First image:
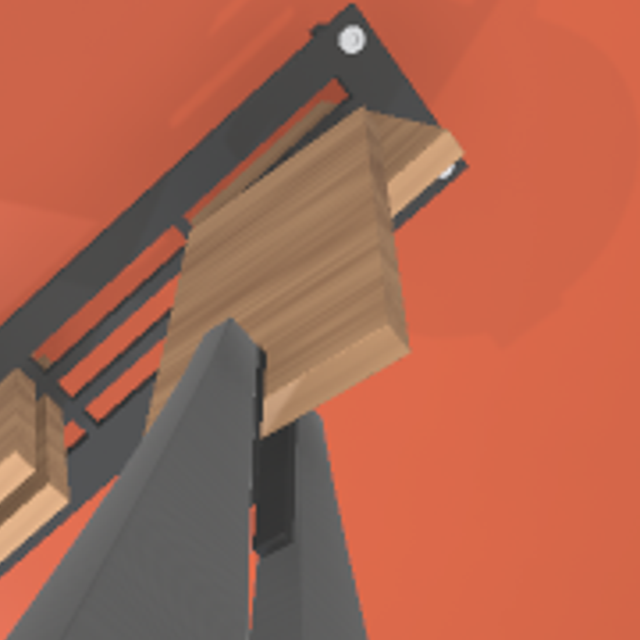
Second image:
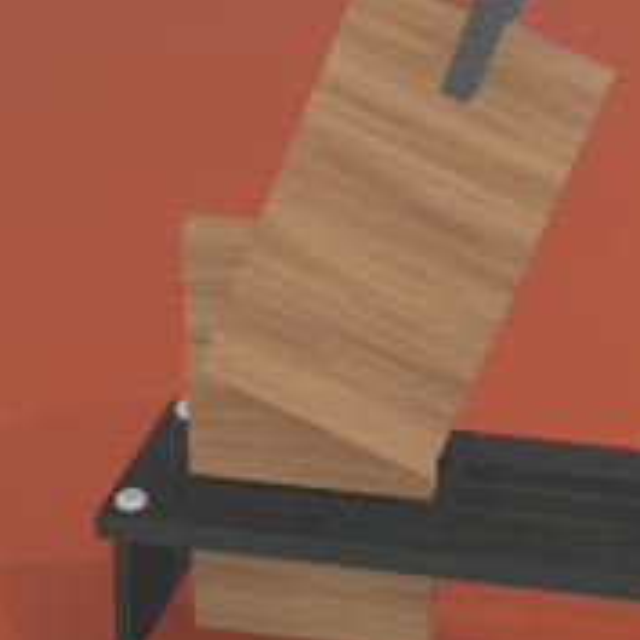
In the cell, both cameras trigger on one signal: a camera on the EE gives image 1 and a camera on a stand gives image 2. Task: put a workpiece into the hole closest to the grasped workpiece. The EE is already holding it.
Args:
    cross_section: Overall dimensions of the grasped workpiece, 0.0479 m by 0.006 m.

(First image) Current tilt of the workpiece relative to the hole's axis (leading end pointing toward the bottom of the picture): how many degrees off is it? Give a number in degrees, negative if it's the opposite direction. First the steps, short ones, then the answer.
Leading end at (280, 181)
50 mm back along its center line: (272, 294)
If it were straight, that would be at (346, 220)
The difference has a component of 75.5 px toward the bottom of the picture
At about 5.57 px/mm, that's 75.5 / 5.57 = 13.6 mm
Its tail end leans asin(13.6 / 50) = 16° that way, so its leading end points toward the top of the picture
=> -16
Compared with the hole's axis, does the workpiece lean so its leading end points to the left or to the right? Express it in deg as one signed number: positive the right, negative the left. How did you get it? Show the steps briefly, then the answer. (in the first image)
Leading end at (280, 181)
50 mm back along its center line: (272, 294)
If it were straight, that would be at (346, 220)
The difference has a component of 66.2 px to the left
At about 5.41 px/mm, that's 66.2 / 5.41 = 12.2 mm
Its tail end leans asin(12.2 / 50) = 14° that way, so its leading end points to the right
=> 14
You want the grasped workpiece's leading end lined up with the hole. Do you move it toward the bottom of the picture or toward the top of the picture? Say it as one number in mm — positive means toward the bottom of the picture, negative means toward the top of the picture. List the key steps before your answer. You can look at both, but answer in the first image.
Leading end at (280, 181), hole at (268, 156)
Gap along the axis ≈ 17.8 mm
Pushed straight in, it lands at (262, 171)
Its miss has a component of 14.2 px toward the bottom of the picture
Scale that way ≈ 4.33 px/mm
Offset = 14.2 / 4.33 = 3.3 mm
=> -3.3
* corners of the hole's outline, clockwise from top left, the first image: (183, 215), (337, 74), (354, 96), (200, 235)
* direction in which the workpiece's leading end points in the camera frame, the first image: [0.09, -0.61, 0.79]
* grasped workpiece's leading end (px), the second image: (316, 418)
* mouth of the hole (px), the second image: (299, 503)
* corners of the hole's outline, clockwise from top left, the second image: (183, 480), (427, 508), (419, 525), (172, 497)
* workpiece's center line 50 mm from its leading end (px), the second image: (413, 196)
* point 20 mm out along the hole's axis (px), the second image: (298, 410)
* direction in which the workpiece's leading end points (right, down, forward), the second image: [-0.38, 0.84, 0.39]
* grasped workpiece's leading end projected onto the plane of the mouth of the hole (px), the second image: (317, 500)
